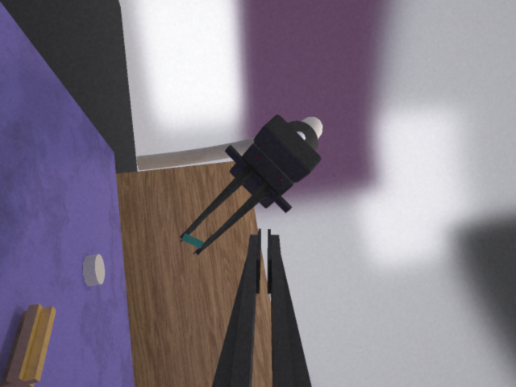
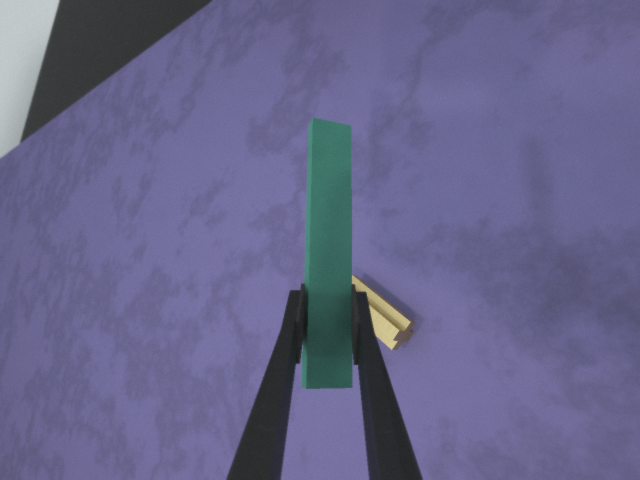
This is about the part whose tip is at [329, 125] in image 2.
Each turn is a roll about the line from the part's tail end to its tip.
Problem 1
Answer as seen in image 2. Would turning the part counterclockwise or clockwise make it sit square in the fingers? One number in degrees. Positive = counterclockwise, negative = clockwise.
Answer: 20

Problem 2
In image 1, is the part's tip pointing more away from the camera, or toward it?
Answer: Toward

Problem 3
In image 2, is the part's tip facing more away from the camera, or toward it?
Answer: Away

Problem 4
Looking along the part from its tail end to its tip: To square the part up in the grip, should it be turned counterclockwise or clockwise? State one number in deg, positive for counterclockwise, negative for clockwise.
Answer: 20

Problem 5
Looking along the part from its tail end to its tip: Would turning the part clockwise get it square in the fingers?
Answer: No

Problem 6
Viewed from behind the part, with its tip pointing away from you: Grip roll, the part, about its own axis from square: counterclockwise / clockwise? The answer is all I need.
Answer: Clockwise
